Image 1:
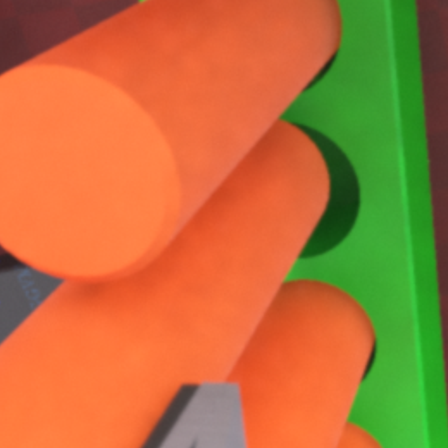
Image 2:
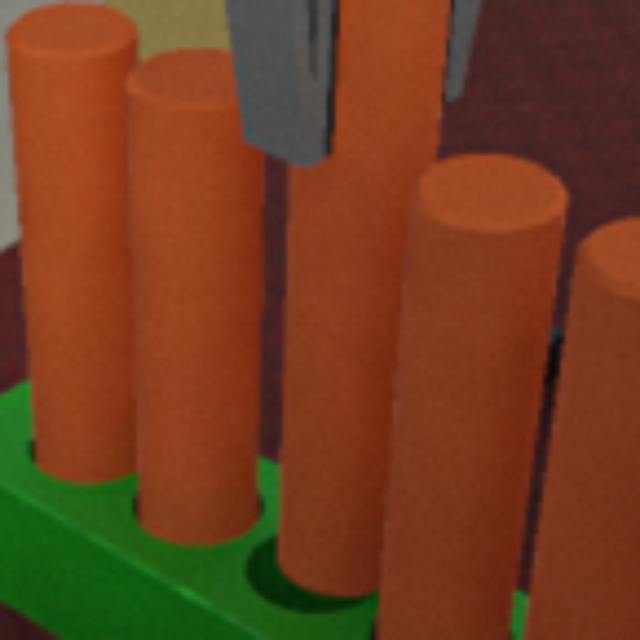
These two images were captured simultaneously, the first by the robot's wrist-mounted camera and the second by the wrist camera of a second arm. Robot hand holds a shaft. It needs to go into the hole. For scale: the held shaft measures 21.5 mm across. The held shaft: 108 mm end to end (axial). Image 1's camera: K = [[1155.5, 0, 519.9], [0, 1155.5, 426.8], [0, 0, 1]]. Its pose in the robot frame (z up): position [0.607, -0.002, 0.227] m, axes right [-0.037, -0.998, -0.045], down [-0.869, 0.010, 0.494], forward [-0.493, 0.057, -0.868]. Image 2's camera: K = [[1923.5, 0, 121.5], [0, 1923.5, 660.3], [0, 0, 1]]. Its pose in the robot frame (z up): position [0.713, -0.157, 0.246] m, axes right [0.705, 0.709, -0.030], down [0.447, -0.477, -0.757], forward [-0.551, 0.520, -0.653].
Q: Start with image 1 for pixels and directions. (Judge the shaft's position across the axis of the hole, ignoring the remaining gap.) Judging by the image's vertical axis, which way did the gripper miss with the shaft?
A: Up
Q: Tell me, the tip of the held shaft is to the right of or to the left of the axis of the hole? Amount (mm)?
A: Left, 3.4 mm
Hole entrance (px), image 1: (290, 192)
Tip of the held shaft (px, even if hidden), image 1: (266, 178)
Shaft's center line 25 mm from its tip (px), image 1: (226, 230)
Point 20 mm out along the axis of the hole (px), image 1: (261, 233)
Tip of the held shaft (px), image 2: (340, 561)
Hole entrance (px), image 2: (314, 569)
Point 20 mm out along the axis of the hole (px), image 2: (318, 474)
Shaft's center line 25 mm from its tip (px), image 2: (347, 440)
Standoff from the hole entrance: 1.6 mm
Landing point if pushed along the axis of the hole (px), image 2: (340, 568)
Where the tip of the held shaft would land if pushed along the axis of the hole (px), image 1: (268, 175)
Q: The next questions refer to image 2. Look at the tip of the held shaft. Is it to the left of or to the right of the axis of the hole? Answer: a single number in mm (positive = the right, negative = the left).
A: +4.4
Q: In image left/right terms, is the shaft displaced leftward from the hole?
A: No
